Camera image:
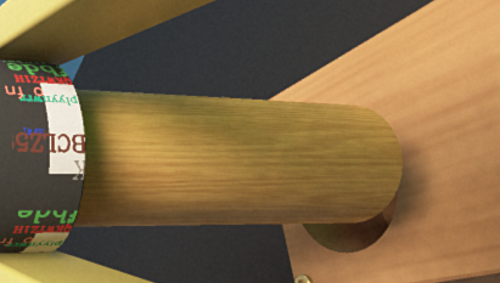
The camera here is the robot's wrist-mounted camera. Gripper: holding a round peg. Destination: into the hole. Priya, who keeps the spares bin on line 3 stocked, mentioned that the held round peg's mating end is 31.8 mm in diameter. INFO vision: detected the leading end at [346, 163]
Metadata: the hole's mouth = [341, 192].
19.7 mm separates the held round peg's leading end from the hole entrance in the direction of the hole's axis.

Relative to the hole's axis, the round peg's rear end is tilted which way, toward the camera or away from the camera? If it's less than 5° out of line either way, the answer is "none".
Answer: none

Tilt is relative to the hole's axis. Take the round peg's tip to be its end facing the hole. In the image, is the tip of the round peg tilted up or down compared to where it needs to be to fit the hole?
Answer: up

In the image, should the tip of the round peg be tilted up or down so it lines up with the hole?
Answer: down
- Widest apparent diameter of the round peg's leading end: 118 px
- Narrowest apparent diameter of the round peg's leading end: 101 px
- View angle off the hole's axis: 43°
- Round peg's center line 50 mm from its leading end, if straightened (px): [185, 152]
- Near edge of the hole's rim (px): [397, 197]
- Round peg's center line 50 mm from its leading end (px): [186, 160]

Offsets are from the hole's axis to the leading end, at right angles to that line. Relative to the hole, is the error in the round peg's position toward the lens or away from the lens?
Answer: Toward the lens
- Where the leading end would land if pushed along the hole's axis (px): [403, 167]
